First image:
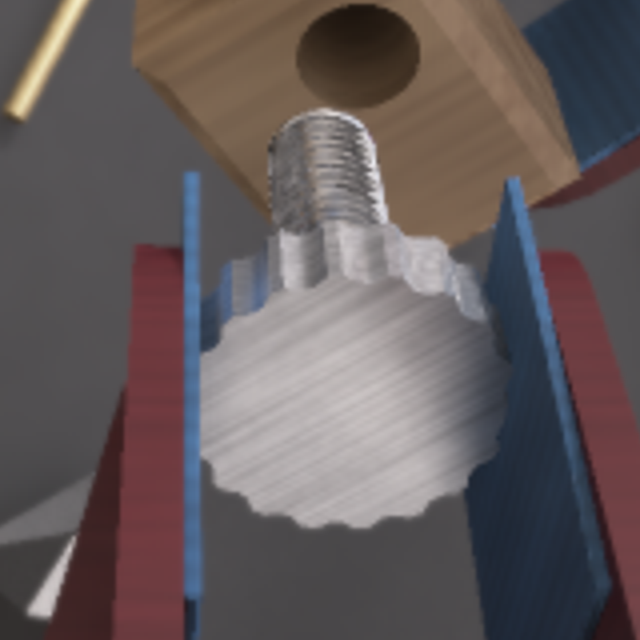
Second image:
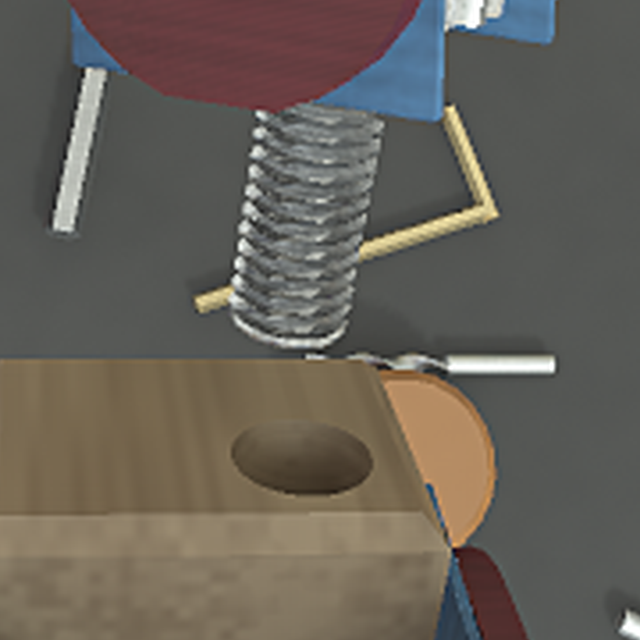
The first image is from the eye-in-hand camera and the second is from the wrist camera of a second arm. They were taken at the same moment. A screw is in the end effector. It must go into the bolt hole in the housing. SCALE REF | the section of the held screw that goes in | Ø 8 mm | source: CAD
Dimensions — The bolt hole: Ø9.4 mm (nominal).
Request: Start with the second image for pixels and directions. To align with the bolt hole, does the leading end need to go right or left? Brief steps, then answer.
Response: Leading end at [286, 320], bolt hole at [302, 456]
Gap along the axis ≈ 7.6 mm
Pushed straight in, it lands at [276, 420]
Its miss has a component of 29.0 px left
Scale that way ≈ 15.03 px/mm
Offset = 29.0 / 15.03 = 1.9 mm
So: Right
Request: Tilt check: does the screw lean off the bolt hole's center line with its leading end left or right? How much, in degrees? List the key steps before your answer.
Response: Leading end at [286, 320]
10 mm back along its center line: [310, 180]
If it were straight, that would be at [298, 177]
The difference has a component of 12.1 px right
At about 16.06 px/mm, that's 12.1 / 16.06 = 0.8 mm
Its rear end leans asin(0.8 / 10) = 5° that way, so its leading end points left
So: Left, 5°
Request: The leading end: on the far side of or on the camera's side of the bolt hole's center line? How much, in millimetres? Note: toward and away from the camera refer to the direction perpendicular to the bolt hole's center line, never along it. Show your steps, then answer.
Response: The second image: leading end at [286, 320], bolt hole at [302, 456]
The first image: leading end at [321, 153], bolt hole at [358, 57]
Let g be the gap along the axis, d the offset away from the second image's camera, and s the offset to the right in the second image
s ≈ -1.9 mm
In the second image it looks 8.6 mm out along the axis: 0.85 g + 0.53 d + 0.01 s = 8.6
In the first image it looks -3.7 mm across the axis (right is positive): -0.98 d - 0.22 s = -3.7
Solving: g = 7.5 mm, d = 4.2 mm
So: Far side, 4.2 mm
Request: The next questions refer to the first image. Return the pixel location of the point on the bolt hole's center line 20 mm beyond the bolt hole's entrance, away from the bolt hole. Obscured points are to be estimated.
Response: [383, 222]
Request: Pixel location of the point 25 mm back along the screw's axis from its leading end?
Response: [346, 370]
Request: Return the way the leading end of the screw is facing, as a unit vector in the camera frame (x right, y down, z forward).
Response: [0.00, -0.43, 0.90]
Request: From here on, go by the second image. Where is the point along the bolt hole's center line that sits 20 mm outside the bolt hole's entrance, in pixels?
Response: [331, 167]
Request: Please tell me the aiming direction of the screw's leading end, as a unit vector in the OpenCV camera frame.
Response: [-0.07, 0.85, 0.52]
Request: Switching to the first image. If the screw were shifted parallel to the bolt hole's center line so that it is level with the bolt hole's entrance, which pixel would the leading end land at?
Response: [315, 95]
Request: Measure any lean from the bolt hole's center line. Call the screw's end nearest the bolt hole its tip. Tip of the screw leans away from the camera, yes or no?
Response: Yes
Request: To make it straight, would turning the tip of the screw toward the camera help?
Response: Yes
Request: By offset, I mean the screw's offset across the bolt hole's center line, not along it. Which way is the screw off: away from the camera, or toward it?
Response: away
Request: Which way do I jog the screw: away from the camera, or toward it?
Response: toward
